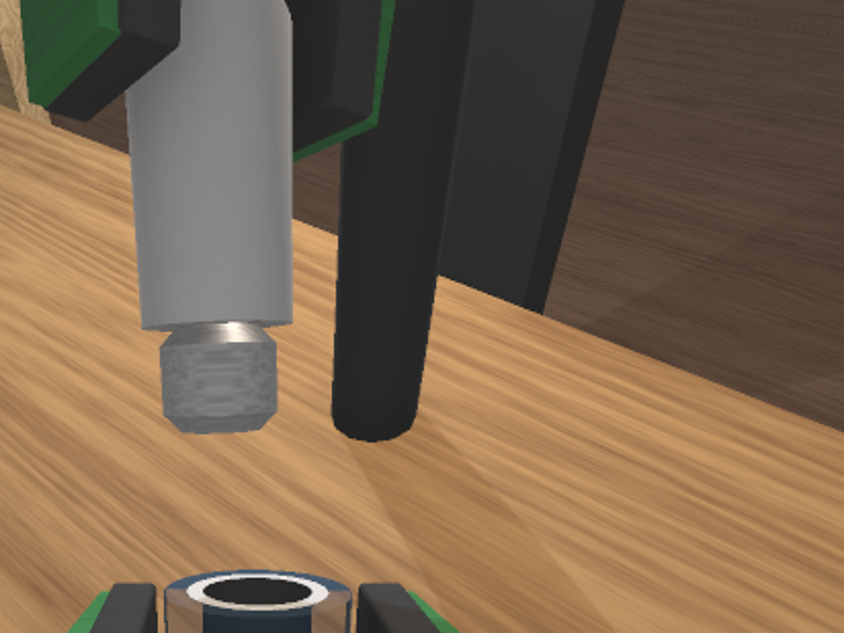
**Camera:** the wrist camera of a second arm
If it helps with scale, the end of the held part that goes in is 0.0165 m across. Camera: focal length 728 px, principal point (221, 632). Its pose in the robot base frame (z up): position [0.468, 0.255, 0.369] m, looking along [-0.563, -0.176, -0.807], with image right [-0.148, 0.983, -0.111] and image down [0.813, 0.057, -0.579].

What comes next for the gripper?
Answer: Tilt the held part's rear end 2.1° to the right, pivoting on its tip. Move the held part 5.6 mm to the right and 1.7 mm nearer to the camera. Then push it straight in.
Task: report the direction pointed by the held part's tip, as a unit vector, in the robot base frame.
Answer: [0.57, 0.03, -0.82]
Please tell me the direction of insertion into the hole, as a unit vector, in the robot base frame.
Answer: [0.60, 0.00, -0.80]
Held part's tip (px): (220, 430)
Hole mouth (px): (257, 590)
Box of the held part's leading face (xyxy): [181, 427, 260, 433]
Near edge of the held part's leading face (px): (219, 433)
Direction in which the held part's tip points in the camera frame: [0.04, 0.94, 0.33]
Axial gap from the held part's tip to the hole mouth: 23.6 mm
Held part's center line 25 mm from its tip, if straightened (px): (220, 238)
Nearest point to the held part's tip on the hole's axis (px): (259, 431)
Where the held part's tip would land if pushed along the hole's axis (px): (221, 587)
